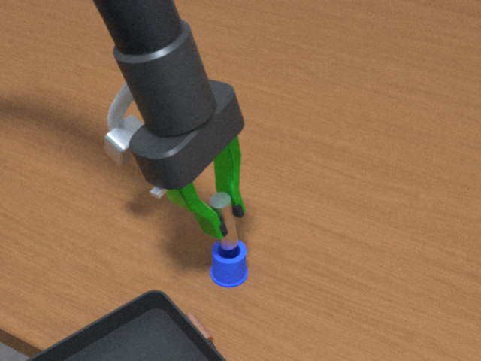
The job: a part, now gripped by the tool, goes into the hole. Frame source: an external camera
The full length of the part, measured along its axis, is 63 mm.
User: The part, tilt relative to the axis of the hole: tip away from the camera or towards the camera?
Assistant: away
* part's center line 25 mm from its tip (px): [225, 226]
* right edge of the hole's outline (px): [240, 250]
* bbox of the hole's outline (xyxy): [217, 242, 240, 259]
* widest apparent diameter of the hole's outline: 23 px
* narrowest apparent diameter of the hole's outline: 17 px
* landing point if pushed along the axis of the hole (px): [228, 250]
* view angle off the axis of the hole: 43°
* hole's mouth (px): [229, 250]
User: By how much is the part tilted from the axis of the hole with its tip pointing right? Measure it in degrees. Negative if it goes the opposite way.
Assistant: 7
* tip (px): [228, 242]
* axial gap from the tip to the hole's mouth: 11 mm
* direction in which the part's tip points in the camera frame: [0.10, 0.66, 0.75]
